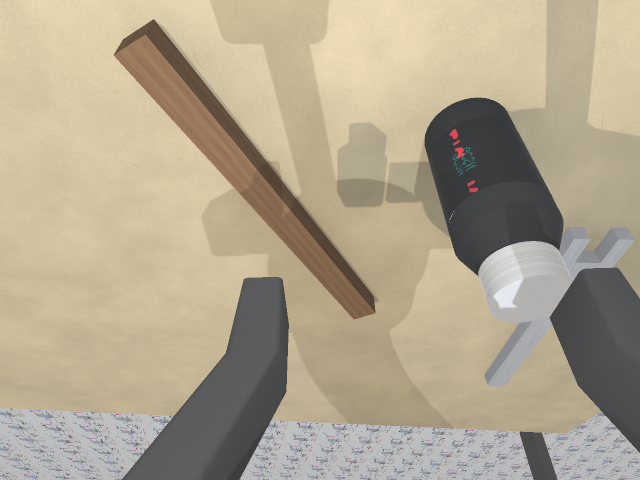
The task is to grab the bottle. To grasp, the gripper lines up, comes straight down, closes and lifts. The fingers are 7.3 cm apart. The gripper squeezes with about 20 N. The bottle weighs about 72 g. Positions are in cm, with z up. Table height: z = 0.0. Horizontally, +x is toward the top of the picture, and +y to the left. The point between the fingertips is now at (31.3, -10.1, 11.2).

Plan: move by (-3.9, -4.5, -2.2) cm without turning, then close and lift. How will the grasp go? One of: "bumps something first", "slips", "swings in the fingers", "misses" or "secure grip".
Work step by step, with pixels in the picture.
Open fingertips: (417, 310) and (620, 305)
Their height above the table: 8.9 cm
Way in: clear.
The fingers overlap it by 0.4 cm from their tips.
Width at the pads: 2.7 cm
Once gripped, the pads press on it about 5° from head-on.
Weight: about 72 g
Center of mass: (490, 195), 0.7 cm horizontally from the middle of where it's gripped
The pads can hold that.
Answer: secure grip

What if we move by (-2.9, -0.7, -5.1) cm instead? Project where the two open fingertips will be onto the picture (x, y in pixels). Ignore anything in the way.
(313, 234) and (502, 229)

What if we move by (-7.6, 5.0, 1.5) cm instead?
(159, 457) and (360, 452)

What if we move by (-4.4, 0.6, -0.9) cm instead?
(277, 351) and (486, 346)

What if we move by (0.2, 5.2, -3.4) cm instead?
(121, 210) and (356, 203)

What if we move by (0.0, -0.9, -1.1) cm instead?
(318, 268) and (579, 261)

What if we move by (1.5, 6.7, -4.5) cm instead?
(66, 154) and (307, 147)

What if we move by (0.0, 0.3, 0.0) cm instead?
(275, 303) and (553, 296)
